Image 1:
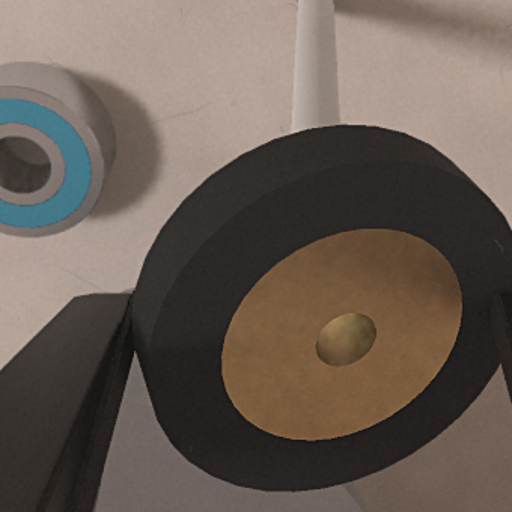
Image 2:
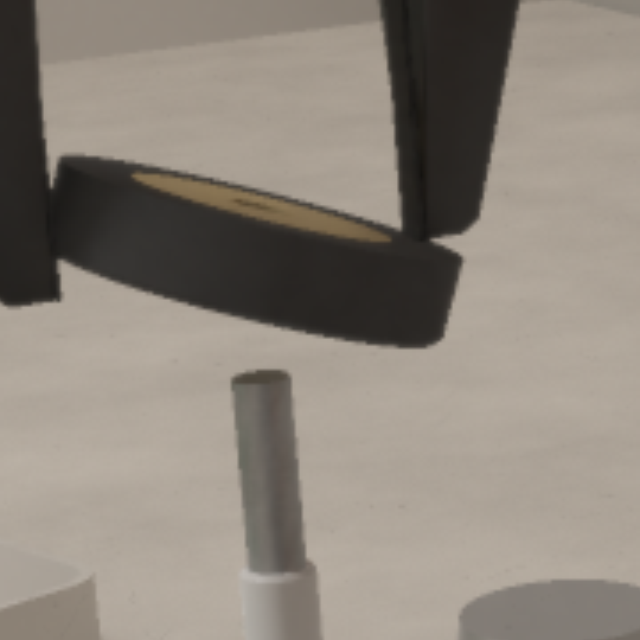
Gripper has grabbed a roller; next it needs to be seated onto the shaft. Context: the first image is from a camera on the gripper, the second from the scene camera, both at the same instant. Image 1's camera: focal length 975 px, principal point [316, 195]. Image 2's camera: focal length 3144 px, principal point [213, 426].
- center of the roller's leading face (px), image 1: [317, 292]
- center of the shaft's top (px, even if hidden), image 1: [315, 286]
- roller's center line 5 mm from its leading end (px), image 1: [332, 317]
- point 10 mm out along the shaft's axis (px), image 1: [315, 334]
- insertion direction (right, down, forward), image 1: [0.00, -0.47, 0.88]
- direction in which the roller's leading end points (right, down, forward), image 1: [-0.34, -0.47, 0.82]
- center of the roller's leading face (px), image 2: [239, 293]
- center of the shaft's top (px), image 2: [260, 377]
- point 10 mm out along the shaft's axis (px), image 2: [252, 282]
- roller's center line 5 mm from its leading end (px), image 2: [251, 247]
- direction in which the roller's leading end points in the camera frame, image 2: [-0.24, 0.96, 0.15]
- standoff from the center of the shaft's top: 8.0 mm
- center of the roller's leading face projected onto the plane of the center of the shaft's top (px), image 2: [246, 368]
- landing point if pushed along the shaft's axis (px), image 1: [317, 255]

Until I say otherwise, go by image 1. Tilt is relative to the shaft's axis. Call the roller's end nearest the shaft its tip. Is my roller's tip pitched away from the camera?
No.

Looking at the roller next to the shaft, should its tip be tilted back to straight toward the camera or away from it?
Its tip should be tilted back away from the camera.

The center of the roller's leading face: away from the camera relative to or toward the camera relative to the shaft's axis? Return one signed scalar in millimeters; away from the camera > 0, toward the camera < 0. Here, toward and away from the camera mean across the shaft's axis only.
-4.5

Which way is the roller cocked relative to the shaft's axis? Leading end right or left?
left
